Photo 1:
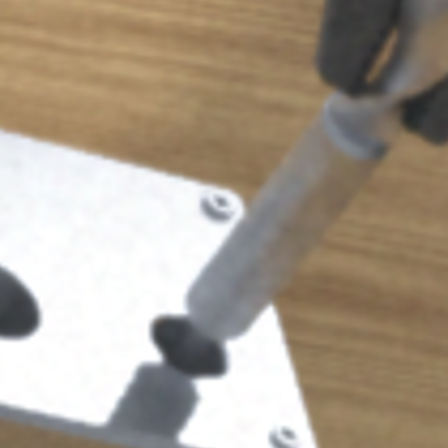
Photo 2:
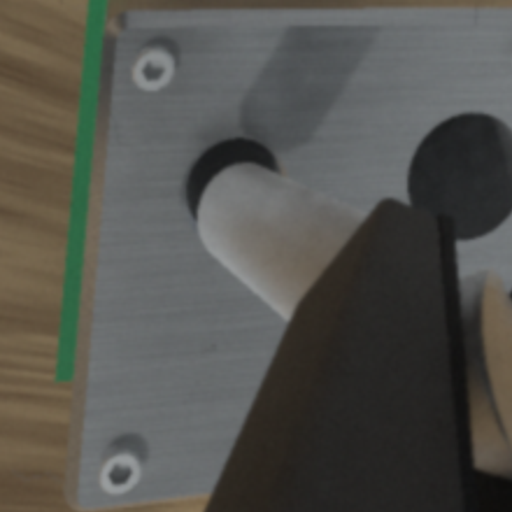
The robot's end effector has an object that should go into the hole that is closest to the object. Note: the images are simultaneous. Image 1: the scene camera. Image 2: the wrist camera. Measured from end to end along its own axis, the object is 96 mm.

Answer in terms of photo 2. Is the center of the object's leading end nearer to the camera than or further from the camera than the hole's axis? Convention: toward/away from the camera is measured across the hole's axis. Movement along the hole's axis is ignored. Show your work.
Photo 2: leading end at (239, 211), hole at (234, 188)
Photo 1: leading end at (216, 312), hole at (190, 346)
Let g be the gap along the axis, d the offset away from photo 2's camera, and s the offset to the right in photo 2
s ≈ 0.1 mm
In photo 2 it looks 2.1 mm out along the axis: 0.43 g + 0.9 d = 2.1
In photo 1 it looks 5.0 mm out along the axis: 0.83 g + 0.38 d - 0.41 s = 5.0
Solving: g = 6.4 mm, d = -0.7 mm
Final answer: nearer
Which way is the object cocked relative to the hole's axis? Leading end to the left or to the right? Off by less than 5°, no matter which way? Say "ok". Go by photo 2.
left
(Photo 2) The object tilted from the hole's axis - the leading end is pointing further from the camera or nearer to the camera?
further
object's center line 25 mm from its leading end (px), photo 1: (298, 205)
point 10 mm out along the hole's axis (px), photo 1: (228, 286)
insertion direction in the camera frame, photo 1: [-0.52, 0.67, 0.53]
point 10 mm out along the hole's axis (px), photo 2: (243, 235)
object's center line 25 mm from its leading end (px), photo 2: (313, 258)
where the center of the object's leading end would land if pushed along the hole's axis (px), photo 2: (234, 182)
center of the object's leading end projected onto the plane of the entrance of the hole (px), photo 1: (192, 350)
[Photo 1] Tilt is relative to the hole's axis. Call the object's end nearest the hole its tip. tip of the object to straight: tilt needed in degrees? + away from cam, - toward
-18°
